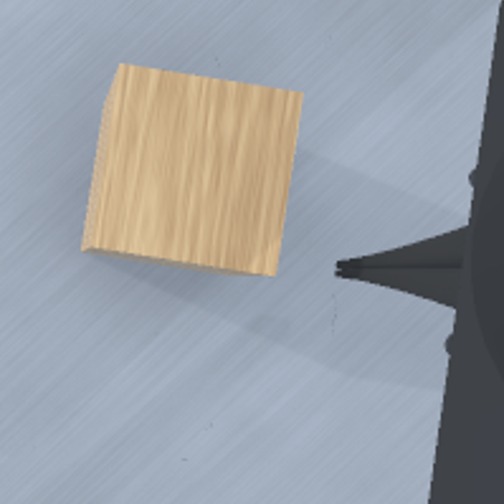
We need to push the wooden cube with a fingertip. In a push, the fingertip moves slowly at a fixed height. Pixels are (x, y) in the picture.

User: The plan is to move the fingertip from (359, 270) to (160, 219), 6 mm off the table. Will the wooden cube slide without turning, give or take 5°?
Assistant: No

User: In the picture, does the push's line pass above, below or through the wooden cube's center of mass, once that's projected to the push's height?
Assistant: Below it

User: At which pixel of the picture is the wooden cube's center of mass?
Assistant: (180, 180)

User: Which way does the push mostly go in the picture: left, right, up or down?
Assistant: left
